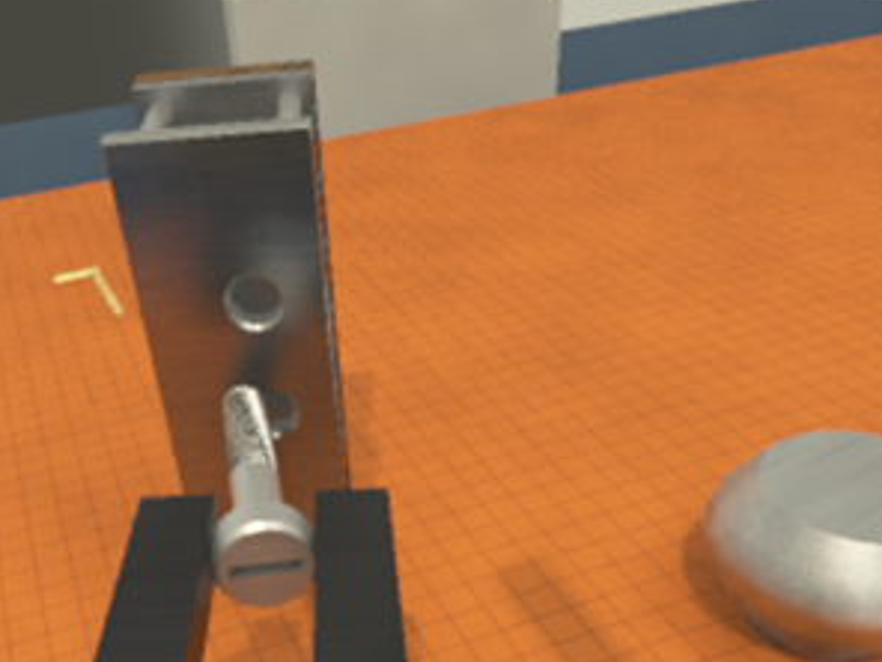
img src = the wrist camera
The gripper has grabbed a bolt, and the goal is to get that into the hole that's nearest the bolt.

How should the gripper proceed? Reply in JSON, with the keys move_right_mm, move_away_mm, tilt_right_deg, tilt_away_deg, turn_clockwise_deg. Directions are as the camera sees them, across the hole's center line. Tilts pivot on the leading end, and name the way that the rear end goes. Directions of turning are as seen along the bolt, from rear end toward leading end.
{"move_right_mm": 6.6, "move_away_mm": 2.0, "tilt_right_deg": -7, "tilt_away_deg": 5, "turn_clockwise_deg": 0}

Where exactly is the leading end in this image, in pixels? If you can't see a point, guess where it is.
[244, 405]

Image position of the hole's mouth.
[271, 413]

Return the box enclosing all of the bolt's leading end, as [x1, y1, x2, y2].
[223, 386, 264, 423]

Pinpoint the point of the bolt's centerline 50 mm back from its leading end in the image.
[260, 525]

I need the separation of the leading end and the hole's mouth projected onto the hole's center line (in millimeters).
0.8 mm

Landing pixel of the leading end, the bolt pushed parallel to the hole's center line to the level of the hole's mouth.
[244, 403]

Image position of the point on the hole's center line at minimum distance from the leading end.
[271, 415]

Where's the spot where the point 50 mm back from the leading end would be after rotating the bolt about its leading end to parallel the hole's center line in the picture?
[228, 541]
